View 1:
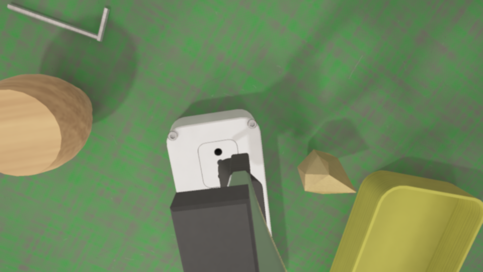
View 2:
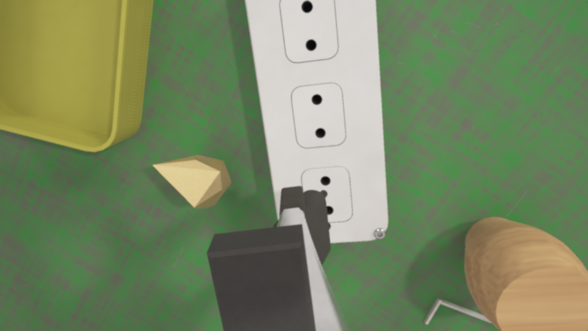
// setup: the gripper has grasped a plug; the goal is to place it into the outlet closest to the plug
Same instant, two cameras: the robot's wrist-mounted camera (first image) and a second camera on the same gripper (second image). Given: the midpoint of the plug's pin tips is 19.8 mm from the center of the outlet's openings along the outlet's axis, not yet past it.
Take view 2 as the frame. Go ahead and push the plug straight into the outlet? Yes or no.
No. Swing the plug's back end 15 degrees to the right, pivoting on its tip. Then slide it straight in.
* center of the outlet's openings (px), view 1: (220, 164)
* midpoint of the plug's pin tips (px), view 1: (221, 175)
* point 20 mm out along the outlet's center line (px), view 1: (221, 175)
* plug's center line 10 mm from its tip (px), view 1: (226, 180)
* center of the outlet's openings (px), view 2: (327, 195)
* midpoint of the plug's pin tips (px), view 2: (325, 209)
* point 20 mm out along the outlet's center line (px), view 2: (326, 209)
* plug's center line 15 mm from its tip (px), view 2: (317, 221)
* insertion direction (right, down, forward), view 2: [0.10, -0.30, 0.95]
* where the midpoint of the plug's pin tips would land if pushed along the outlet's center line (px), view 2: (326, 195)
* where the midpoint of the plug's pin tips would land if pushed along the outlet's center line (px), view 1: (220, 164)
